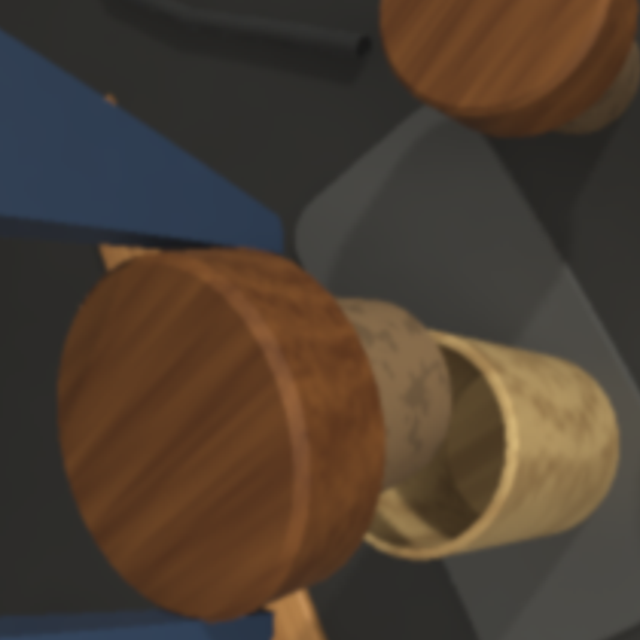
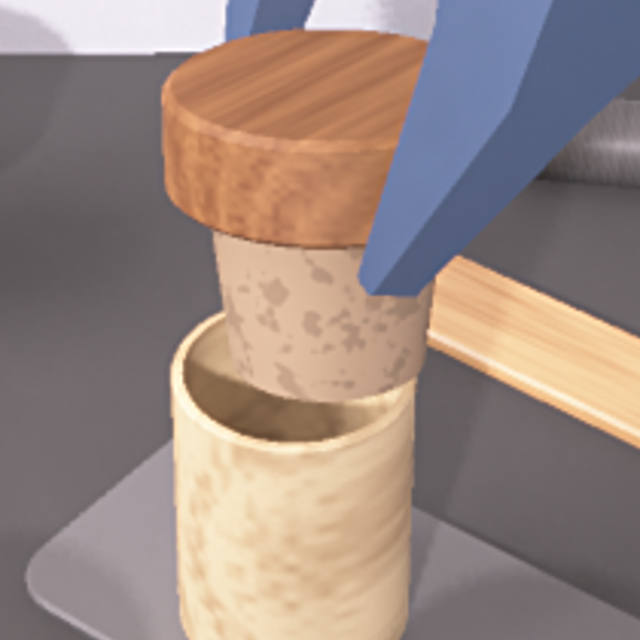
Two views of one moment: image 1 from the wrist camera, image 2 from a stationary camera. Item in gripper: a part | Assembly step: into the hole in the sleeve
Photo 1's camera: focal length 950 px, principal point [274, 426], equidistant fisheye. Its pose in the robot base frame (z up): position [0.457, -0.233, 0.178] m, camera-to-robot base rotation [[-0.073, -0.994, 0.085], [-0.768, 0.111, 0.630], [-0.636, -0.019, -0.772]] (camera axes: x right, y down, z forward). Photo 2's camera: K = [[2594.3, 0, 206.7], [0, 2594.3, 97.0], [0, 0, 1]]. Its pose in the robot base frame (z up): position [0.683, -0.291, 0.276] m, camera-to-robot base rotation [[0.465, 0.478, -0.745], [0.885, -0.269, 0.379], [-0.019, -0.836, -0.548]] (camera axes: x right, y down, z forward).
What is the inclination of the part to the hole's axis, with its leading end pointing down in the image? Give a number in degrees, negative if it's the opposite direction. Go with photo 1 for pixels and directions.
-11

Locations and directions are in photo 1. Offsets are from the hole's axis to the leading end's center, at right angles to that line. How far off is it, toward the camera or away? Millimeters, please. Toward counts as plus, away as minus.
-2.0 mm

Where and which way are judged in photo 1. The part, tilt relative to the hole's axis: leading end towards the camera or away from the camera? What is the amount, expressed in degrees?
4° towards
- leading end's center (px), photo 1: [374, 391]
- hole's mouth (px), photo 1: [412, 444]
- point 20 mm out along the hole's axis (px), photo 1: [321, 443]
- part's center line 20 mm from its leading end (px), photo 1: [266, 417]
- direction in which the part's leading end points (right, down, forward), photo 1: [0.68, -0.17, 0.71]
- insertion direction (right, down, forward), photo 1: [0.64, 0.02, 0.77]
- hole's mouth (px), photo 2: [293, 369]
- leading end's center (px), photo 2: [327, 355]
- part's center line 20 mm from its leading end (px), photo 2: [327, 204]
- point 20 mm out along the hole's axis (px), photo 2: [293, 240]
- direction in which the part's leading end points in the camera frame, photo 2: [0.02, 0.93, 0.37]
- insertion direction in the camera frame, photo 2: [0.02, 0.84, 0.55]
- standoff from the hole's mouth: 6.7 mm
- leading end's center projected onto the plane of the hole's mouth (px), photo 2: [327, 398]
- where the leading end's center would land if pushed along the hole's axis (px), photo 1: [401, 394]
